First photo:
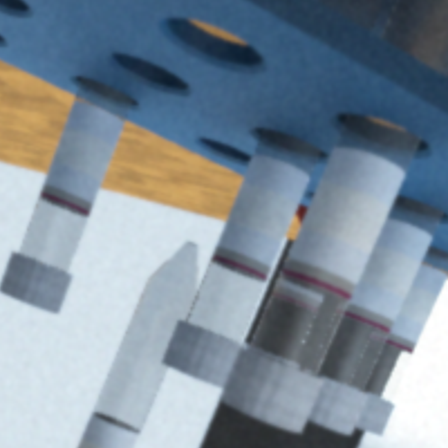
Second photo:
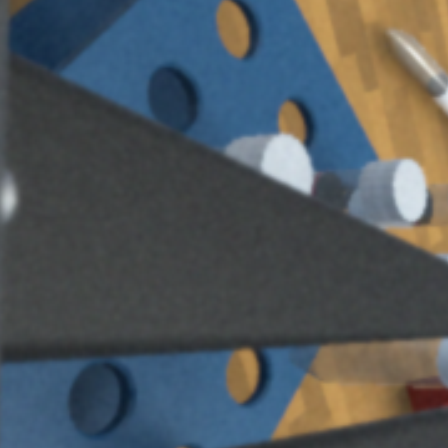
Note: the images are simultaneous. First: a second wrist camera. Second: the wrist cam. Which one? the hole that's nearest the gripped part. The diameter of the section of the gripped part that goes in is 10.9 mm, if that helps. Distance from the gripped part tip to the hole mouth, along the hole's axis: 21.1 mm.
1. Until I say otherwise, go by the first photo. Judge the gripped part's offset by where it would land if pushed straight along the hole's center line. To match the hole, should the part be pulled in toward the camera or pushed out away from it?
Pushed out

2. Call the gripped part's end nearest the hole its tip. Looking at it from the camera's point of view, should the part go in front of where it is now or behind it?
behind

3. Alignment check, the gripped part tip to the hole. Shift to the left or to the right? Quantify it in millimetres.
0 mm

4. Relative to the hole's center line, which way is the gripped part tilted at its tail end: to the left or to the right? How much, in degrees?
left, 1°
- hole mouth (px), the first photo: (227, 152)
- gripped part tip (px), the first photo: (192, 243)
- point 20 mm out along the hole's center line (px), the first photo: (191, 242)
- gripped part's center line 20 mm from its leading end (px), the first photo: (153, 335)
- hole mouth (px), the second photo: (250, 374)
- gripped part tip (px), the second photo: (292, 356)
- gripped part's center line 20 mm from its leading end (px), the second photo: (370, 358)
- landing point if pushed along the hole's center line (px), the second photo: (215, 355)
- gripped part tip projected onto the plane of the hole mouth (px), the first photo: (233, 142)

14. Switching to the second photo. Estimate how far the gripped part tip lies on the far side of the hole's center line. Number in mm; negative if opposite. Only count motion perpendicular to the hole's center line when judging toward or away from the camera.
-12

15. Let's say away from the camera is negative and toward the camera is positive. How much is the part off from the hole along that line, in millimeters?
+12 mm

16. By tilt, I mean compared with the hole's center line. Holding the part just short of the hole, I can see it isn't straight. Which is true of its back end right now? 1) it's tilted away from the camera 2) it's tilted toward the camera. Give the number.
2

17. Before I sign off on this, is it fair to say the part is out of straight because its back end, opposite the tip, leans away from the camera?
No
